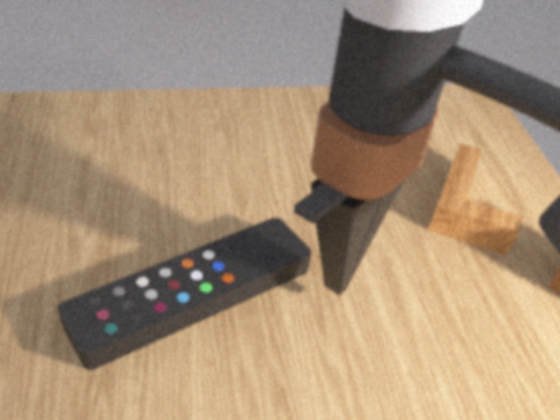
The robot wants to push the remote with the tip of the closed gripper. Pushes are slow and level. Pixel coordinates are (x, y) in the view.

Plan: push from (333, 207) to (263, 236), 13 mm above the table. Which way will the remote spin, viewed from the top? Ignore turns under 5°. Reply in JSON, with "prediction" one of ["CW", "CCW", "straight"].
{"prediction": "straight"}
